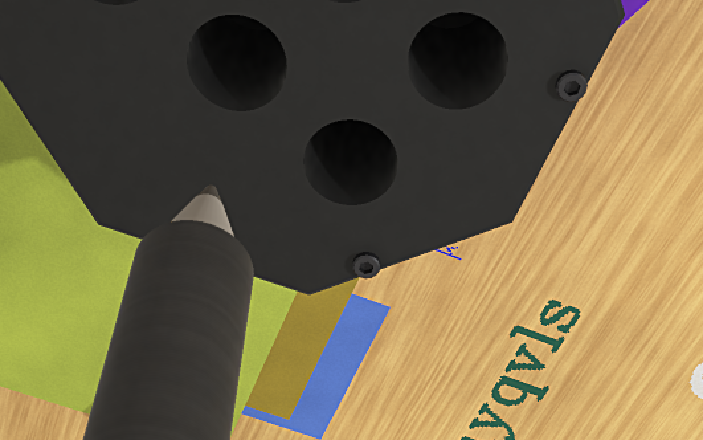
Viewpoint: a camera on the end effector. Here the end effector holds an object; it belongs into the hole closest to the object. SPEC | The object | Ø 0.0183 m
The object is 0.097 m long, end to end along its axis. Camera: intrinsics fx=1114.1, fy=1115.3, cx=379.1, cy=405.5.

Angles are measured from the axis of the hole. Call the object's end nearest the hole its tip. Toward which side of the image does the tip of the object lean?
Left
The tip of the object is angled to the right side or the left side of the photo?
It is angled to the left side.
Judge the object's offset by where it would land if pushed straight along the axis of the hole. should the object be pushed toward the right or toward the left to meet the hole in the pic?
toward the left
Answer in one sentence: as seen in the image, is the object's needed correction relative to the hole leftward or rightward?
Its needed correction is leftward.
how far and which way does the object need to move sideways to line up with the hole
1.4 mm left
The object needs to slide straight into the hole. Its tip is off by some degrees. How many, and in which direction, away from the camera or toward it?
3 degrees, toward the camera.
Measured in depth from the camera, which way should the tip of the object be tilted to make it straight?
Away from the camera
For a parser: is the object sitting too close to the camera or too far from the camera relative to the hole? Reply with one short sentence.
It is too far from the camera.
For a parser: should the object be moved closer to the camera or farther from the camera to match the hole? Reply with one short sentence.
It should be moved closer to the camera.
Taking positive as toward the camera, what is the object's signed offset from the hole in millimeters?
-3.5 mm
